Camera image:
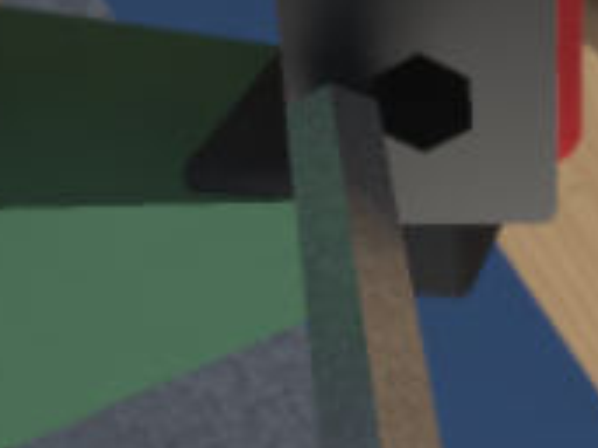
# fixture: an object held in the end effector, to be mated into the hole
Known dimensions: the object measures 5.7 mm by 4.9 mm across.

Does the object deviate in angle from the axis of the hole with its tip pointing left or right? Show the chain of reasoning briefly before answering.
Tip at (333, 124)
20 mm back along its center line: (366, 359)
If it were straight, that would be at (279, 343)
The difference has a component of 88.5 px right
At about 22.49 px/mm, that's 88.5 / 22.49 = 3.9 mm
Its back end leans asin(3.9 / 20) = 11° that way, so its tip points left
Final answer: left
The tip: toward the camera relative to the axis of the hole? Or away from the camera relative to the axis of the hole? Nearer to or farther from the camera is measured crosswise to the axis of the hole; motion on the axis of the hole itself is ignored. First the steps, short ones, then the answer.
Tip at (333, 124), hole at (421, 104)
Gap along the axis ≈ 2.0 mm
Pushed straight in, it lands at (337, 106)
Its miss has a component of 19.7 px away from the camera
Scale that way ≈ 15.73 px/mm
Offset = 19.7 / 15.73 = 1.3 mm
Final answer: away
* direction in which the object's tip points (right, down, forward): [-0.18, -0.59, 0.79]
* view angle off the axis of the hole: 29°
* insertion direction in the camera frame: [0.00, -0.55, 0.84]
